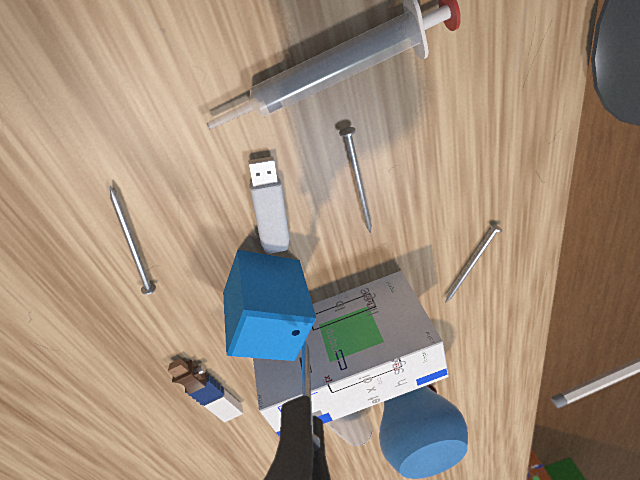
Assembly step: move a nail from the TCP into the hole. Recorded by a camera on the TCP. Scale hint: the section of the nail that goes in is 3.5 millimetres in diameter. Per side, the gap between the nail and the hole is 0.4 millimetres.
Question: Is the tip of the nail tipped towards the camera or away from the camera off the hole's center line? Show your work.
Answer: If it were straight, the nail would be seen about 50° from end-on
It's seen about 32° from end-on
Its rear end leans 50 - 32 = 18° towards the camera, so its tip points away from the camera
Answer: away

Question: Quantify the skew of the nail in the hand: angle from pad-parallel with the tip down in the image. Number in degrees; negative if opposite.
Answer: 0

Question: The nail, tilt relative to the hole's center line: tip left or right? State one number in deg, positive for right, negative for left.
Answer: 7

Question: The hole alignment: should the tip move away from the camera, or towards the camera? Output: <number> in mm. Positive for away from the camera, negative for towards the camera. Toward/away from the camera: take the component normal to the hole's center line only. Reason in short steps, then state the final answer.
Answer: Tip at [305, 341], hole at [295, 332]
Gap along the axis ≈ 7.7 mm
Pushed straight in, it lands at [302, 329]
Its miss has a component of 1.4 px towards the camera
Scale that way ≈ 1.37 px/mm
Offset = 1.4 / 1.37 = 1.0 mm
Answer: 1.0

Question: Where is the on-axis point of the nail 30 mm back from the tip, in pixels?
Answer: [306, 382]

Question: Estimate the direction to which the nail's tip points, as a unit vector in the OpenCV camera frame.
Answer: [-0.05, -0.32, 0.94]
